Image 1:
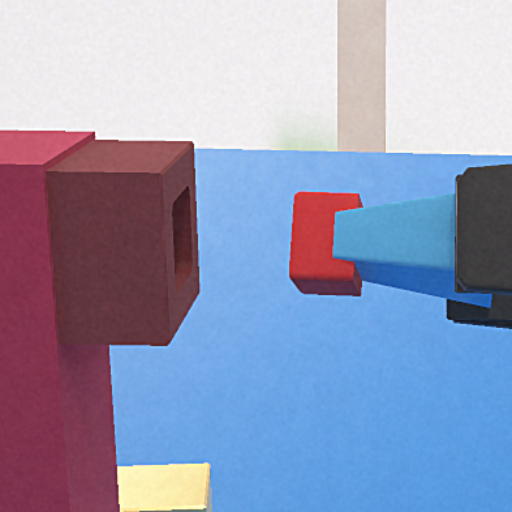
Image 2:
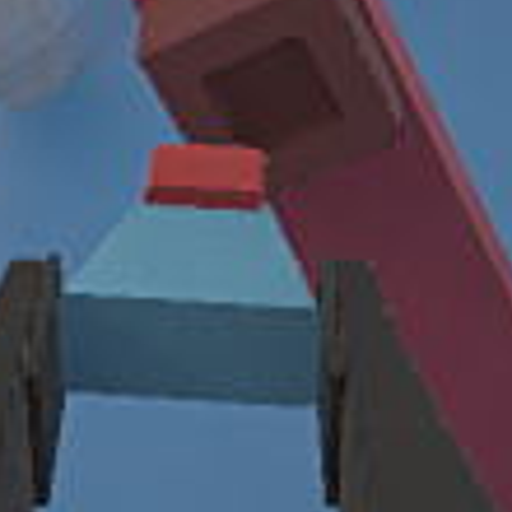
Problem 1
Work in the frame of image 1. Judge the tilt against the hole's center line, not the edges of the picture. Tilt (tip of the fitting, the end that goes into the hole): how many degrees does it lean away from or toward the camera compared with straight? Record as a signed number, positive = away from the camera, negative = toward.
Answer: 4°

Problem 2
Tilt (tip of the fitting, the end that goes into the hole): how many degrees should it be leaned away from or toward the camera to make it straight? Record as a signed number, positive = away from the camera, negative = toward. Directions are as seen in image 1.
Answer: -4°

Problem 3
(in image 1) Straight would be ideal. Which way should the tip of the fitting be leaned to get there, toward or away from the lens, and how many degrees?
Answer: Toward the lens, 4°

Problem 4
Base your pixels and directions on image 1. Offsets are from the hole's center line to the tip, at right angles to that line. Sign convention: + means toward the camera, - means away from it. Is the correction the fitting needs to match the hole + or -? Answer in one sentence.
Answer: The correction is -.

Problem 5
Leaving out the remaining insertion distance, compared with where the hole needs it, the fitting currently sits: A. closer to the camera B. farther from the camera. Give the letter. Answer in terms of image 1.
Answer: A
